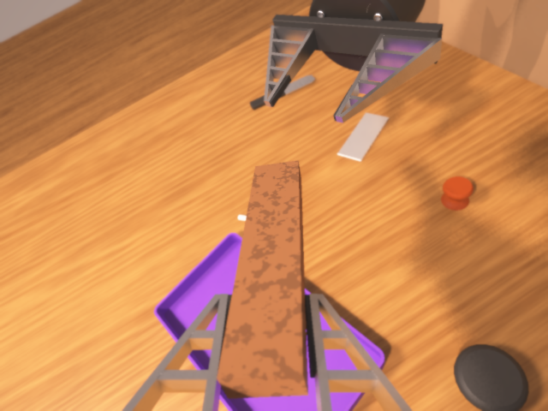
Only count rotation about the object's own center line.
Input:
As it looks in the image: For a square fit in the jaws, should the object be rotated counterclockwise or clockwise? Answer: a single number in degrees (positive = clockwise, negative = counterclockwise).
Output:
+11

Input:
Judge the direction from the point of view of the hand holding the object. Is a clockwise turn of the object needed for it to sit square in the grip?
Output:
yes

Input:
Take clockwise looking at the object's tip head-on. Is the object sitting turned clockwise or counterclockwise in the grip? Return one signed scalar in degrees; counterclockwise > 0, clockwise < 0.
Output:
-11
